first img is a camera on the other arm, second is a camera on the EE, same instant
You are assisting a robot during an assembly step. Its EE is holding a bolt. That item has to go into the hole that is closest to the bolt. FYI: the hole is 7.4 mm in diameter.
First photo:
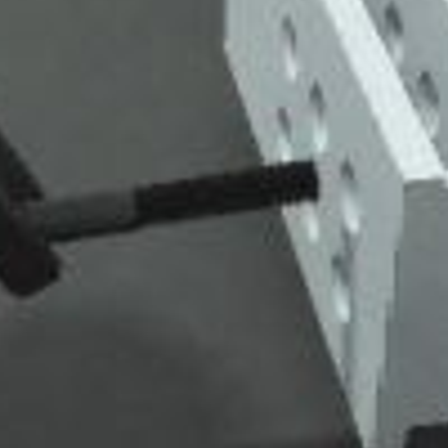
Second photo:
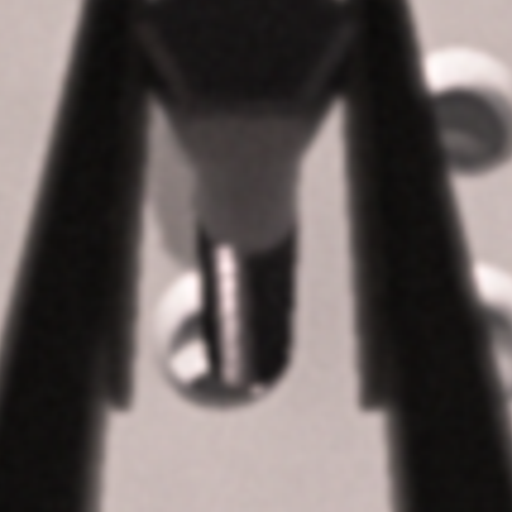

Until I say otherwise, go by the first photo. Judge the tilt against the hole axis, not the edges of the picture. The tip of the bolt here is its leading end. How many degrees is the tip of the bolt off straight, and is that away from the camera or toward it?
2°, toward the camera
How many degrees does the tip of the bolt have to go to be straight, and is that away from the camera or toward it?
2°, away from the camera
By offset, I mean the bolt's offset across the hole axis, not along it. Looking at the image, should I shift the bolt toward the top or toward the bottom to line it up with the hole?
Shift it toward the bottom of the image.
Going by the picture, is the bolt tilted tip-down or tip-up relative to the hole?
tip-up
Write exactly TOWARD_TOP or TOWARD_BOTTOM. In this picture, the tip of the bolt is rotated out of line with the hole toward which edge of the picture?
TOWARD_TOP
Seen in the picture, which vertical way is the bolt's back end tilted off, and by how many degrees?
Down, 2°
